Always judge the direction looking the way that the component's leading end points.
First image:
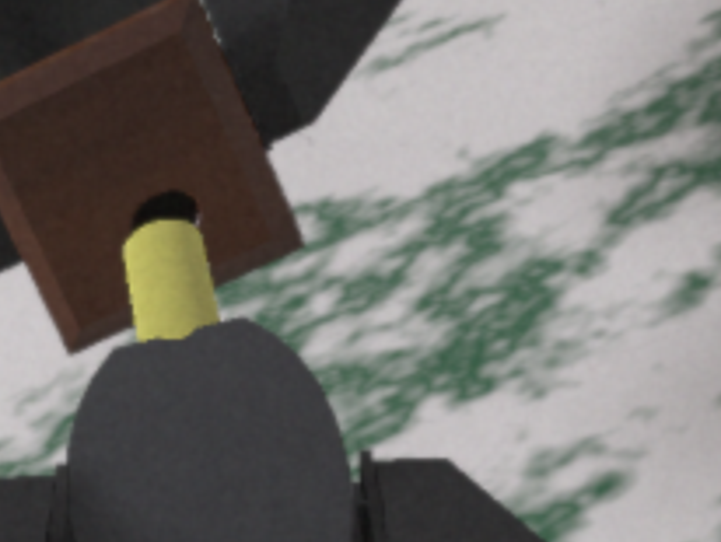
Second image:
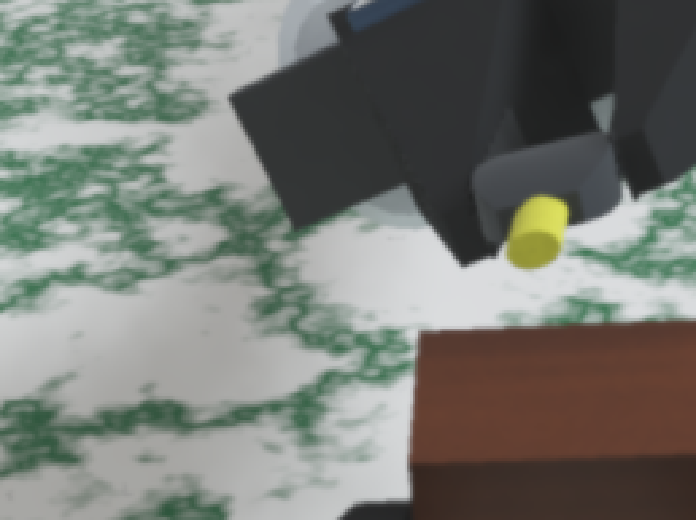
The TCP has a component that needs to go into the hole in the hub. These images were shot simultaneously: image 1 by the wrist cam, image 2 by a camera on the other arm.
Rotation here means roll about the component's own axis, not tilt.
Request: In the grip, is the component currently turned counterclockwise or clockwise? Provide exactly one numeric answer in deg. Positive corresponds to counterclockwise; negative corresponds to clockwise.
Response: +10

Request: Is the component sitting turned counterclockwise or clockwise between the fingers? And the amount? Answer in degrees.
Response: Counterclockwise, 10°
